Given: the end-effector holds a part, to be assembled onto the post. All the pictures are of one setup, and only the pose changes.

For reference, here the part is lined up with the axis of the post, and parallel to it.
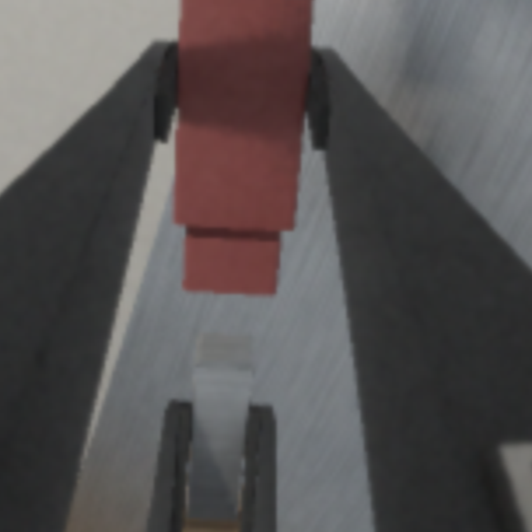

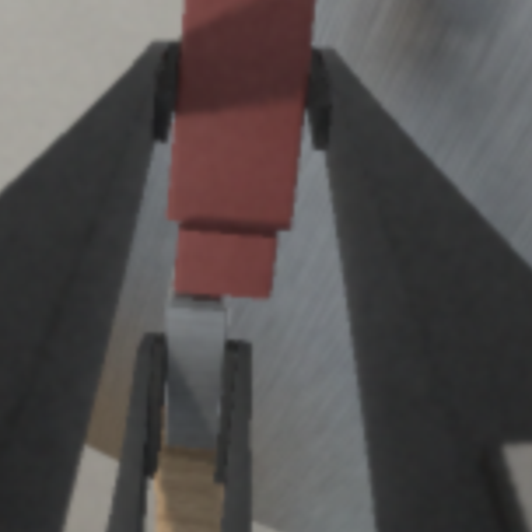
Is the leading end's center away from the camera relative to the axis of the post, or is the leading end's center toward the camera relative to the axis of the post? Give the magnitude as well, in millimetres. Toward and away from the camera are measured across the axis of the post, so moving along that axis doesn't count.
Toward, 4 mm
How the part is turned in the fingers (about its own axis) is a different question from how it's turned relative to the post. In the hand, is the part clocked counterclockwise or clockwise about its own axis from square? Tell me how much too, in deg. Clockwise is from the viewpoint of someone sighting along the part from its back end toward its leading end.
0°
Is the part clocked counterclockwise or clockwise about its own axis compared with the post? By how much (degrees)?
Counterclockwise, 2°
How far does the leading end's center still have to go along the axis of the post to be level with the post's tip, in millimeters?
6 mm

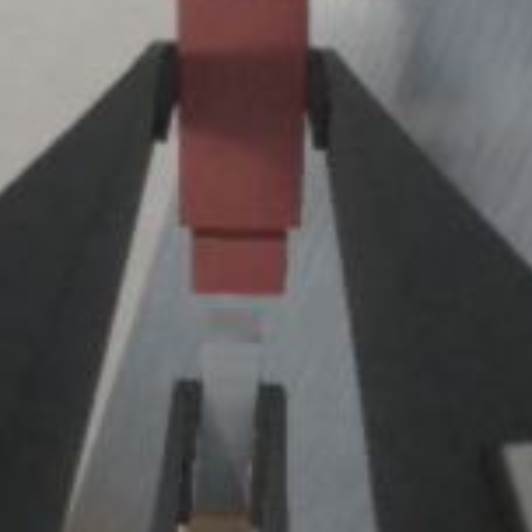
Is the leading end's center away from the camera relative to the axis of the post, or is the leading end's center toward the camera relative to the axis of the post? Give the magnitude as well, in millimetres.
Toward, 2 mm
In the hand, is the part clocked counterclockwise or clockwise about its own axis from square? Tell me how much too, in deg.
0°
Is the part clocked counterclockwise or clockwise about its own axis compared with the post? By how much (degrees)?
0°
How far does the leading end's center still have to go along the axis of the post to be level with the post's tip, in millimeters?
12 mm

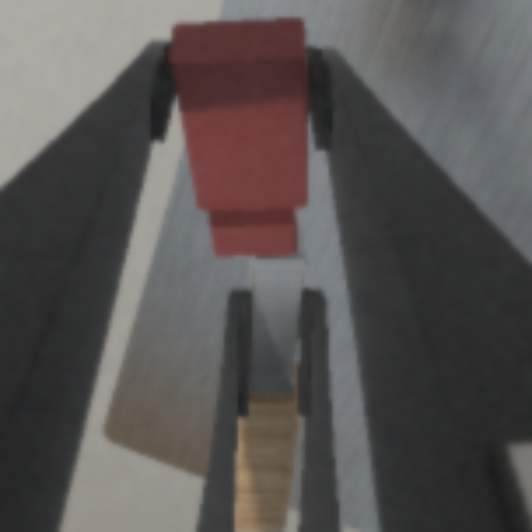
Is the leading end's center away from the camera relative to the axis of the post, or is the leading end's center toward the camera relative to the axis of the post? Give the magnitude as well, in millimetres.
Toward, 6 mm
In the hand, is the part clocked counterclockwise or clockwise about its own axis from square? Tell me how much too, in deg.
Counterclockwise, 2°
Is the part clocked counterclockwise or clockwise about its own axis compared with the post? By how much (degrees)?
Clockwise, 1°
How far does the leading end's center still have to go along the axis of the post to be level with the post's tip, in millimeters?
10 mm

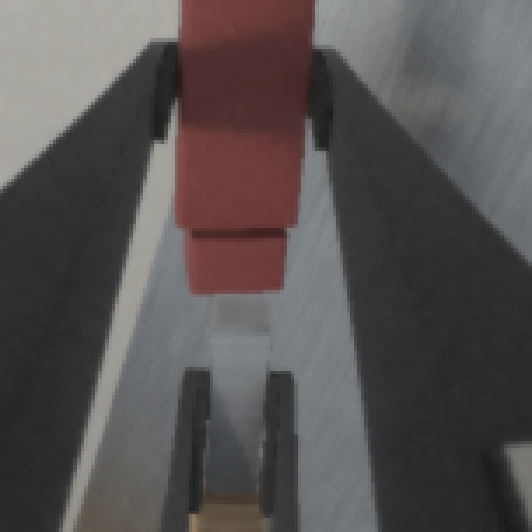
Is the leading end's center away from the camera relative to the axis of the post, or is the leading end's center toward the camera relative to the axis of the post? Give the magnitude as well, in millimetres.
Toward, 1 mm
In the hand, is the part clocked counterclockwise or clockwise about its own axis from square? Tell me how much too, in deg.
Counterclockwise, 9°
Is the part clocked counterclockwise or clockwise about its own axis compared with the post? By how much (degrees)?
Counterclockwise, 9°
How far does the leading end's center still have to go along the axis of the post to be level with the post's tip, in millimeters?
10 mm
